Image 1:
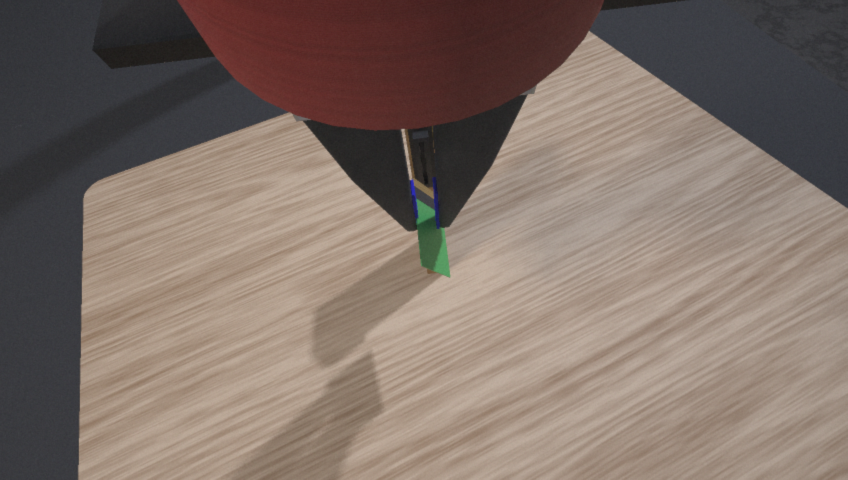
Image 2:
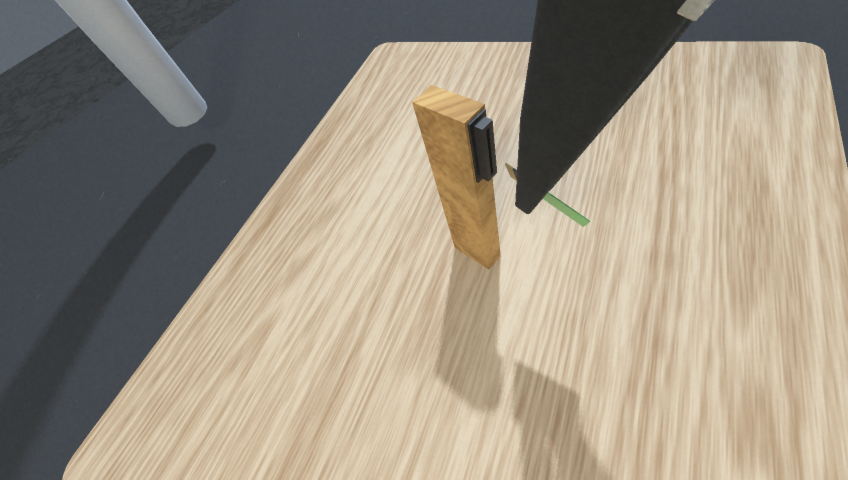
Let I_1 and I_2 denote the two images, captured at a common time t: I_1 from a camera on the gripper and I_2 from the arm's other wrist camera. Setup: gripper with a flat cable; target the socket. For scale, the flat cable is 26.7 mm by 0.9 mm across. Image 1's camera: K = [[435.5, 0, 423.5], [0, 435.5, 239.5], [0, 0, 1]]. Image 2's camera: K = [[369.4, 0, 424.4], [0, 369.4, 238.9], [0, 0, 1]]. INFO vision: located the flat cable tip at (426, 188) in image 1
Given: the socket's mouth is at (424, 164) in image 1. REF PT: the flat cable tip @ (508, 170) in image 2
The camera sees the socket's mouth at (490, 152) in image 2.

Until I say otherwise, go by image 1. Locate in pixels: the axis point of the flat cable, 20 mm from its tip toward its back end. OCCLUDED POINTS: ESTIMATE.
(431, 226)
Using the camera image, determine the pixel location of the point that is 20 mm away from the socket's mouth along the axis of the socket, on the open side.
(427, 195)
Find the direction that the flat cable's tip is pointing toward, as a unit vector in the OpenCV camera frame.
[-0.10, -0.93, 0.35]
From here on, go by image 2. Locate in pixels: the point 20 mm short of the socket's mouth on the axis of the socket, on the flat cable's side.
(527, 169)
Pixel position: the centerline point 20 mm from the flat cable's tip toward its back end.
(544, 195)
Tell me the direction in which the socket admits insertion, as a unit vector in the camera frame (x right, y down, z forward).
[-0.72, -0.47, 0.51]
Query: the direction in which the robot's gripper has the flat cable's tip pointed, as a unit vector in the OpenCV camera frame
[-0.74, -0.61, 0.27]
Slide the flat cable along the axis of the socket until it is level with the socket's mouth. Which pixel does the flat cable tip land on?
(491, 162)
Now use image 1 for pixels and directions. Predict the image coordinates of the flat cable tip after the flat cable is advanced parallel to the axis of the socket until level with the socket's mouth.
(425, 173)
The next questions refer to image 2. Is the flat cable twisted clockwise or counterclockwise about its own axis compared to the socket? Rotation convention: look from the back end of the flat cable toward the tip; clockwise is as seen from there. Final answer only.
Counterclockwise
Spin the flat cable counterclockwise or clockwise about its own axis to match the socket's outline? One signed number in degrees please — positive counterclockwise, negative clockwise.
-26
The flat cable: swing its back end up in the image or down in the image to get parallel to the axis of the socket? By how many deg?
10° up
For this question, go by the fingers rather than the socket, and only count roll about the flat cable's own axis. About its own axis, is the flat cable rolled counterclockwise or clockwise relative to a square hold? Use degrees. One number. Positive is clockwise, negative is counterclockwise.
-27
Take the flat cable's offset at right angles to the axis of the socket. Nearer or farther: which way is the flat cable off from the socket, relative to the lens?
Farther
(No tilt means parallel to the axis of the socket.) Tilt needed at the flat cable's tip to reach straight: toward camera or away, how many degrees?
Away, 13°
